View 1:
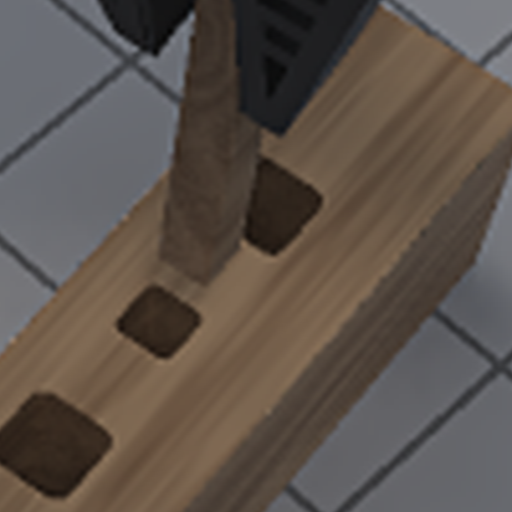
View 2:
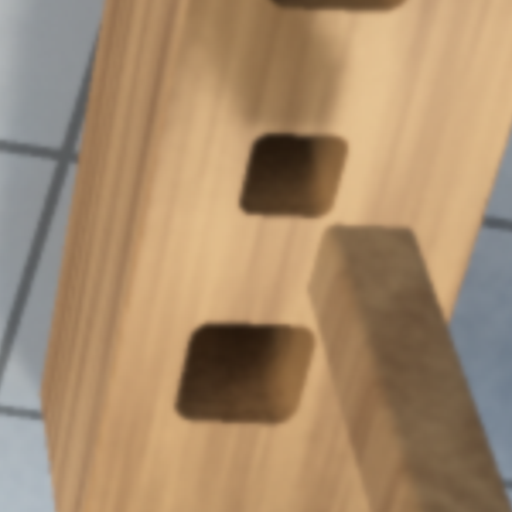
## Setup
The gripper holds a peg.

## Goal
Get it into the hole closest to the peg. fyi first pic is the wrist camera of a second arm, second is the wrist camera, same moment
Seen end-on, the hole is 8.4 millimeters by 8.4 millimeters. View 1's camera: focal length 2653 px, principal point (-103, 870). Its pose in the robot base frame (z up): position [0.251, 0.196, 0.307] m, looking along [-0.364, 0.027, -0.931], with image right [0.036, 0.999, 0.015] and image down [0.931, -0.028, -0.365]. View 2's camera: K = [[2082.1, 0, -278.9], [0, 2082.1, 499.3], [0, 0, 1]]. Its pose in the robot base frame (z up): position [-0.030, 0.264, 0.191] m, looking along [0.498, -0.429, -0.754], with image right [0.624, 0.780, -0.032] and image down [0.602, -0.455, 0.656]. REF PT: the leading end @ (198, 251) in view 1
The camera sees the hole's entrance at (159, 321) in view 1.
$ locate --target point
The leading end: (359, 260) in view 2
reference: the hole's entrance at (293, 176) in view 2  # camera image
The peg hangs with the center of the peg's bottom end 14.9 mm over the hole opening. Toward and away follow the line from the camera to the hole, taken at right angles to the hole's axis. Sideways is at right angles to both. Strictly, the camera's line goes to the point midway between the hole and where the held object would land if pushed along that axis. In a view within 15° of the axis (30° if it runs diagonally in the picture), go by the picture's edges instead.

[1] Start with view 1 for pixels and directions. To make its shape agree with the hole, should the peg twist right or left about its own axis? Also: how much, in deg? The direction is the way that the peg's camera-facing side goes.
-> 0 degrees

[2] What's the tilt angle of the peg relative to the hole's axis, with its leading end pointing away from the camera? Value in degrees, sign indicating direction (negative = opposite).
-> 2

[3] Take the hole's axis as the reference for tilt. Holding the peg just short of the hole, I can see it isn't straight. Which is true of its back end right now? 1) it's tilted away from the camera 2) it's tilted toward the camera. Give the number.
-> 2

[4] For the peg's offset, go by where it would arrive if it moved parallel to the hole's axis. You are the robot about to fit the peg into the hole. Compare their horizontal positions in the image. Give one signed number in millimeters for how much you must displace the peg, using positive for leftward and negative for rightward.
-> +2.9 mm

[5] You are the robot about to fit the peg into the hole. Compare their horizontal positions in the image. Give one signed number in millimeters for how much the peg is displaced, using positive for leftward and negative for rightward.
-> -2.9 mm
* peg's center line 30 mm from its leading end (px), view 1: (227, 91)
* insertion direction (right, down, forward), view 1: [-0.02, 0.36, 0.93]
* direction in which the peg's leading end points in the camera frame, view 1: [0.01, 0.34, 0.94]
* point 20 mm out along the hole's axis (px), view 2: (336, 311)
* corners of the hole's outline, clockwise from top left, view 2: (254, 132), (352, 136), (330, 218), (235, 214)
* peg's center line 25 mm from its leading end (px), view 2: (425, 467)
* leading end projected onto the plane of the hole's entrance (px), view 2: (325, 161)
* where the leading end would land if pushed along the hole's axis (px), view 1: (183, 324)

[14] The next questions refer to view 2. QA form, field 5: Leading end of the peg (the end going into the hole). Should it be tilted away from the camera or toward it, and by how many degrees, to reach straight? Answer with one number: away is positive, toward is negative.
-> 2°

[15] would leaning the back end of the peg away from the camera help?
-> no
